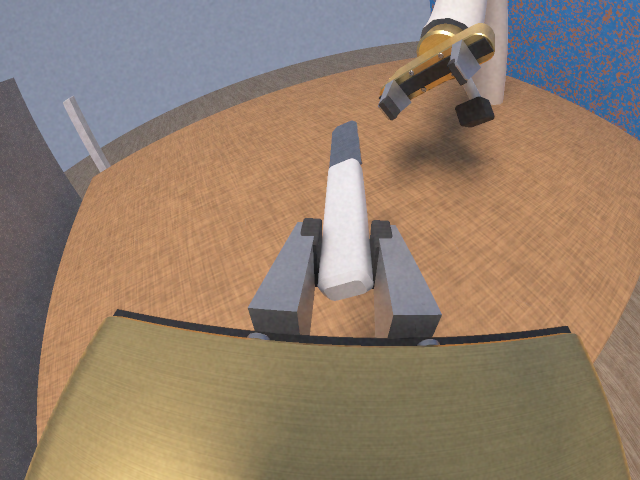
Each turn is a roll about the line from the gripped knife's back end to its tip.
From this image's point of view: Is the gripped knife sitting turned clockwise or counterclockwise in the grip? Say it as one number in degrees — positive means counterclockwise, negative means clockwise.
26
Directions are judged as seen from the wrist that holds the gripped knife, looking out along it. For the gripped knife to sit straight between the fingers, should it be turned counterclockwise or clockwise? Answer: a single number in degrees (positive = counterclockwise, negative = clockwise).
-26
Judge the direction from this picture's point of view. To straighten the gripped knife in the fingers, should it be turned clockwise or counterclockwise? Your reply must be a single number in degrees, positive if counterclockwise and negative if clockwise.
-26
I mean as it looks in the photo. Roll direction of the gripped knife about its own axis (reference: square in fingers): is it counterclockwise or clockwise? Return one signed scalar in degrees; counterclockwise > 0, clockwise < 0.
26
